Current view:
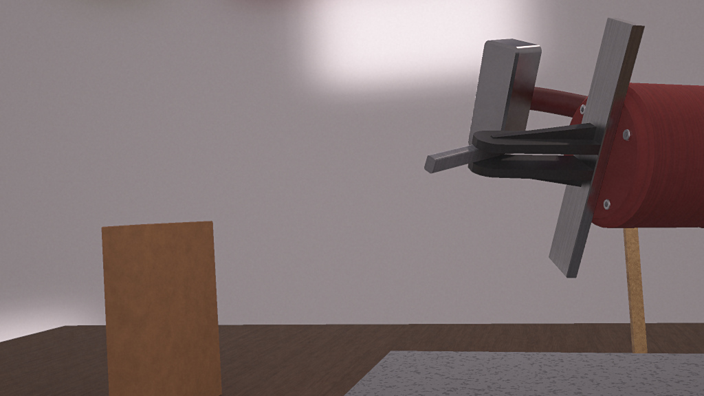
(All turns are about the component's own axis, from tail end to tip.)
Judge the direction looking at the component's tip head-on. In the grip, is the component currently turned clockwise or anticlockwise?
clockwise
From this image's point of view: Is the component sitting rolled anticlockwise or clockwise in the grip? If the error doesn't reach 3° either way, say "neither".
clockwise
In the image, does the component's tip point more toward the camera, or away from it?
toward
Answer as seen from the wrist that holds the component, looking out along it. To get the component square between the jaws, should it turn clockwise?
yes
